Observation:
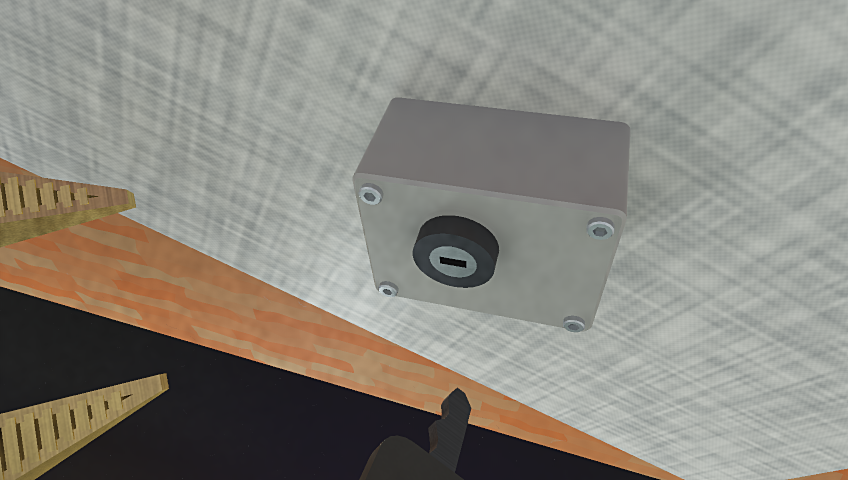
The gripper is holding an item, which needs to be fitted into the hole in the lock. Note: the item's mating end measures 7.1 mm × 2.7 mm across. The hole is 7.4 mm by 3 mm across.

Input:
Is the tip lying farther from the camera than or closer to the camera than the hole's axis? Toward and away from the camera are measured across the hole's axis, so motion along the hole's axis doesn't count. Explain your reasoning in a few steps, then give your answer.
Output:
Tip at (457, 393), hole at (453, 262)
Gap along the axis ≈ 37.0 mm
Pushed straight in, it lands at (488, 266)
Its miss has a component of 5.1 px closer to the camera
Scale that way ≈ 2.25 px/mm
Offset = 5.1 / 2.25 = 2.3 mm
Answer: Closer
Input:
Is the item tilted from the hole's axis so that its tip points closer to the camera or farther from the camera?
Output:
Farther
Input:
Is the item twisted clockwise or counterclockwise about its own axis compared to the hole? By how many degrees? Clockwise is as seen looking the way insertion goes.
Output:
Clockwise, 31°
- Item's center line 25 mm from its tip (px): (431, 478)
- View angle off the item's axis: 39°
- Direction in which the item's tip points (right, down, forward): [0.24, -0.37, 0.90]
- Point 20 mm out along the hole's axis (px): (434, 324)
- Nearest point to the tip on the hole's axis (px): (416, 386)
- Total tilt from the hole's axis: 27°
